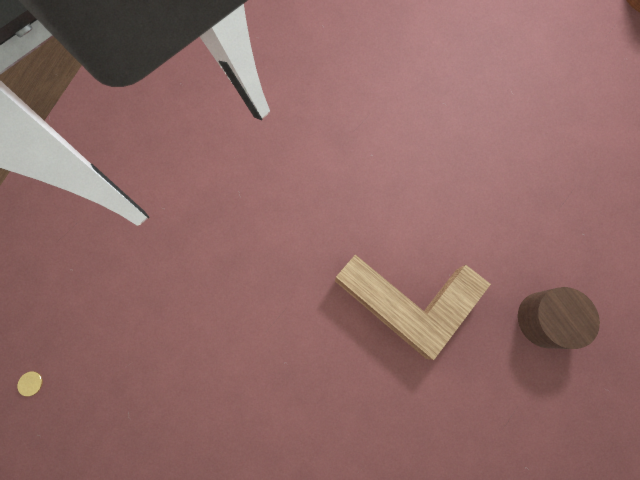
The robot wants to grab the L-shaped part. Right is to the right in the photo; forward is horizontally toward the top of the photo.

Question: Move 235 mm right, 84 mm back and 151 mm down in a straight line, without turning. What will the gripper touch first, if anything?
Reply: The cylinder
